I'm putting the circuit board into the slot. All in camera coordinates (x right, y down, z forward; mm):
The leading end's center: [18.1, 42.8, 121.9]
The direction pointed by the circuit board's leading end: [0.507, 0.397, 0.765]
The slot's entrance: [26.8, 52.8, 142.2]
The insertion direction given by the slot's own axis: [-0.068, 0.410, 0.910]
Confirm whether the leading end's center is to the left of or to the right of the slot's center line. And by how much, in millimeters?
Left, 10.2 mm
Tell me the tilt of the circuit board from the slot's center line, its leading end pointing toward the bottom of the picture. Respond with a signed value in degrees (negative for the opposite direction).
+3
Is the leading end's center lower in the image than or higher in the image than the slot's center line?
Higher
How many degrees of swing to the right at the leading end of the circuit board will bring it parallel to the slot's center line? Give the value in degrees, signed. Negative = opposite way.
-34
